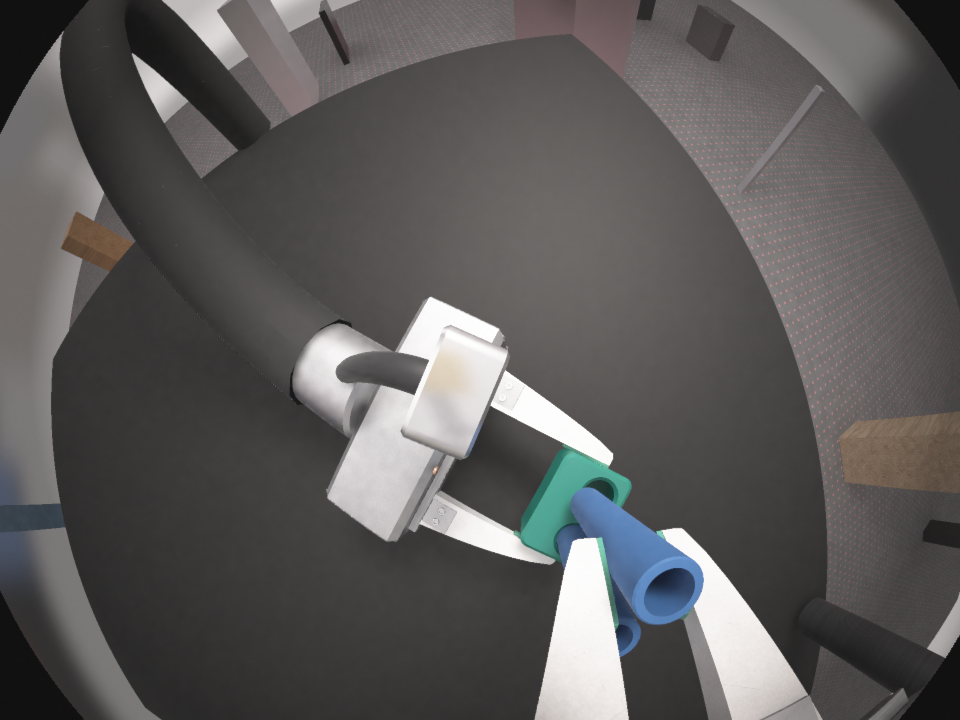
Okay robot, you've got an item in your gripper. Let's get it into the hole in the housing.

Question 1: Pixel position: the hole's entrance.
(598, 496)
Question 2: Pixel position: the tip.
(586, 503)
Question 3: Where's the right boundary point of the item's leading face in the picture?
(603, 502)
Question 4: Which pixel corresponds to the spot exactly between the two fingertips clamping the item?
(628, 538)
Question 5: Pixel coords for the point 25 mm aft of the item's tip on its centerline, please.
(596, 513)
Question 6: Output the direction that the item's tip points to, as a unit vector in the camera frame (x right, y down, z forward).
[0.10, 0.22, 0.97]
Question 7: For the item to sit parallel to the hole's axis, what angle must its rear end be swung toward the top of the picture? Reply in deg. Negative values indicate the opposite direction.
-2
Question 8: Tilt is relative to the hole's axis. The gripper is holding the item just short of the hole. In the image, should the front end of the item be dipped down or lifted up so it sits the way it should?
up
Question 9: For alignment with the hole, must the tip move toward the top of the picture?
Yes
